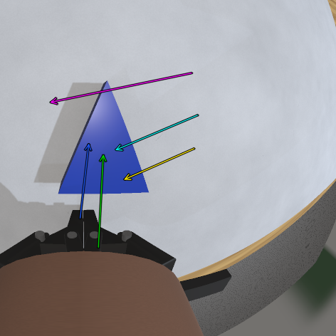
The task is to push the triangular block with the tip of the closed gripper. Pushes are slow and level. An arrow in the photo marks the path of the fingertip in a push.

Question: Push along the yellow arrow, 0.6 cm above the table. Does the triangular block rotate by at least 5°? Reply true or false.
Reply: true
